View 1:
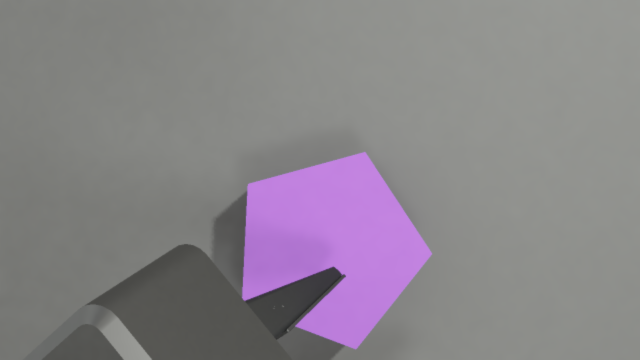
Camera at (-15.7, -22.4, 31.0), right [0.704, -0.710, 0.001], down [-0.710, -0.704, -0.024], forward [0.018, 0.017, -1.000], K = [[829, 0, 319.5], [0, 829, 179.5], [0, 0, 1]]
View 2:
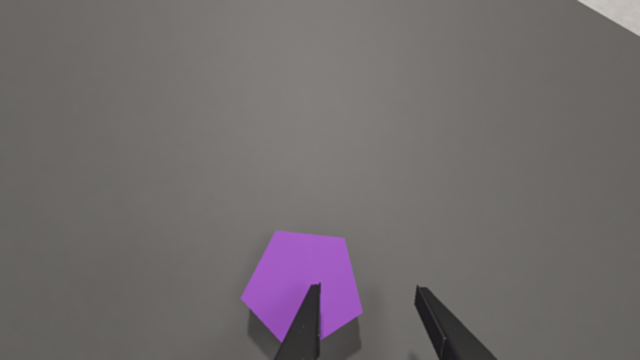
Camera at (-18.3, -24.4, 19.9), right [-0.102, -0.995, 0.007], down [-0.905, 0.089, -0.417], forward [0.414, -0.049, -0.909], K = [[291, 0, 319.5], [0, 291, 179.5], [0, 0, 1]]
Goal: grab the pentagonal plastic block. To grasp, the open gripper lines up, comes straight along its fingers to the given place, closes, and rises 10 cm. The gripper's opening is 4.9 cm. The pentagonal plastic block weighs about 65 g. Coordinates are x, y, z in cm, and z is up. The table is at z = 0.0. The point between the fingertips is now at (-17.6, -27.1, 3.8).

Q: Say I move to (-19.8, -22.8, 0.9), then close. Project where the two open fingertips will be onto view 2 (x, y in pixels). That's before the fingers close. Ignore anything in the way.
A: (249, 344) and (335, 346)

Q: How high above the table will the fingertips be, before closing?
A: 0.9 cm

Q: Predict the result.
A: A finger catches its edge, and pushes it aside.

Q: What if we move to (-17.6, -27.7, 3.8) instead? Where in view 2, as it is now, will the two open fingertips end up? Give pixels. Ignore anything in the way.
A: (331, 290) and (426, 293)
